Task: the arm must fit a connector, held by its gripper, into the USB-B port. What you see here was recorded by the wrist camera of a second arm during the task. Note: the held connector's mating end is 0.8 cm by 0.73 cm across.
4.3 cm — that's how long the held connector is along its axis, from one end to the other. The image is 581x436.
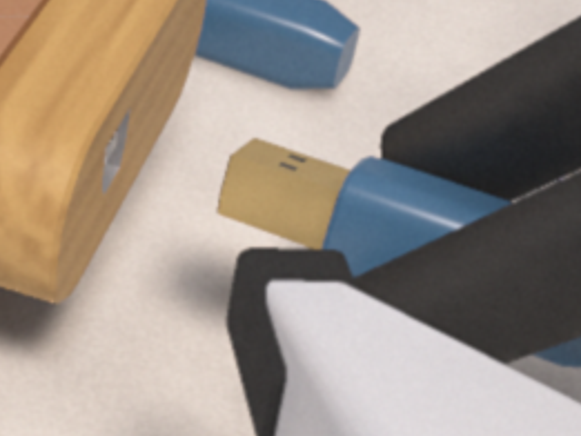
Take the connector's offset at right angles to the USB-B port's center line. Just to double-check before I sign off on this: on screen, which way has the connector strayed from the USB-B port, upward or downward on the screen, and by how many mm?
Upward, 1.2 mm

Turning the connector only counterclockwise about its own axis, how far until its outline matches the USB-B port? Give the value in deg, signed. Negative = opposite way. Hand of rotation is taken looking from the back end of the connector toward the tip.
18

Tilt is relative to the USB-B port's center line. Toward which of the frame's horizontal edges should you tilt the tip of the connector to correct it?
Toward the bottom edge

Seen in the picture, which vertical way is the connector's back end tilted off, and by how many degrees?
Down, 4°

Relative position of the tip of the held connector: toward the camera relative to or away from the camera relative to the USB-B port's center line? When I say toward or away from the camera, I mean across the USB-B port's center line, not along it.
toward

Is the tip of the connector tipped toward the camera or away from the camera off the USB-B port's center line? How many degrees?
6 deg away

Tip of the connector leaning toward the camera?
No
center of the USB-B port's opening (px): (115, 154)
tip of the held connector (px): (232, 176)
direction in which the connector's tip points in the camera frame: [-0.85, -0.33, 0.40]
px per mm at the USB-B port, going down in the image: 9.0
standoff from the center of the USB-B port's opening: 13.4 mm
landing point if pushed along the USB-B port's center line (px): (114, 143)
